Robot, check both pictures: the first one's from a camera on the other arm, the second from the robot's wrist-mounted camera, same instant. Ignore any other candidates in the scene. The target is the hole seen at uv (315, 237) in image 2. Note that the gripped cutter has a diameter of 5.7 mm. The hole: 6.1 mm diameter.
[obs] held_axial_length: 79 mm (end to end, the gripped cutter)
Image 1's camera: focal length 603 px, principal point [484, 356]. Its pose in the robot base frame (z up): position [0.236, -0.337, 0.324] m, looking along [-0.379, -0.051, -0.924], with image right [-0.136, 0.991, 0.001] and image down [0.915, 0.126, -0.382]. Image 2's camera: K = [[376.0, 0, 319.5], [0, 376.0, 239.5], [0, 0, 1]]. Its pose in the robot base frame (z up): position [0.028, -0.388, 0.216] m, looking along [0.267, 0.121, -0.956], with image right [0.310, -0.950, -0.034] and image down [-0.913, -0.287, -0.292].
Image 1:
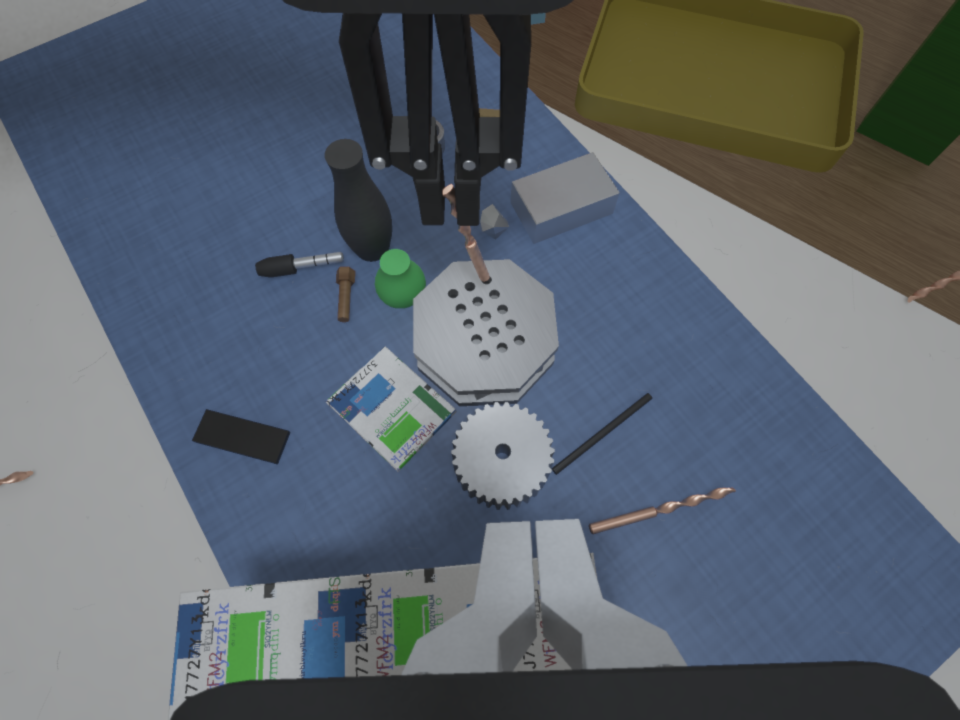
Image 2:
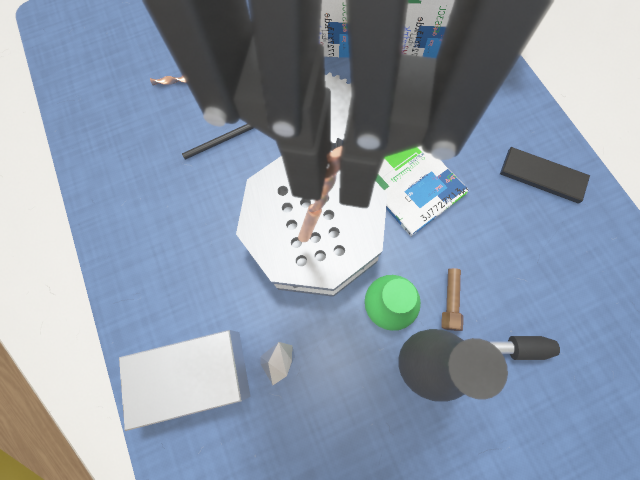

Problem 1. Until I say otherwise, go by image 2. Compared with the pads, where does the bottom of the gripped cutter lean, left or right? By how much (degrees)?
left, 11°
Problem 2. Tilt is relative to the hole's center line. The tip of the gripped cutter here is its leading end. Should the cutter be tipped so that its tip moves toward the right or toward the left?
Its tip should move toward the right.
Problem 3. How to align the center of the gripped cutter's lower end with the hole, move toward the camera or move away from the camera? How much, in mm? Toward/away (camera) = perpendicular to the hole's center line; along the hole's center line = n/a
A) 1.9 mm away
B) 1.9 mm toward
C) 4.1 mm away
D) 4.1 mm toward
C
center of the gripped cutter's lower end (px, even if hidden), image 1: [484, 277]
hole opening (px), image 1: [477, 301]
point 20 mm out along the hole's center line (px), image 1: [477, 283]
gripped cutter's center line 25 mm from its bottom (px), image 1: [474, 254]
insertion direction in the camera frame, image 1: [0.00, 0.38, 0.92]
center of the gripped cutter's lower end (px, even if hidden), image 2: [303, 237]
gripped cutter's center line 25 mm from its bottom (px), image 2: [311, 219]
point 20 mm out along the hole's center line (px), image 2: [313, 224]
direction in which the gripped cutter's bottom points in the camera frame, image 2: [-0.17, 0.30, 0.94]
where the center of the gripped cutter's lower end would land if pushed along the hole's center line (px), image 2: [306, 246]
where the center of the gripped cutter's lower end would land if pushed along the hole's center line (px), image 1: [484, 292]
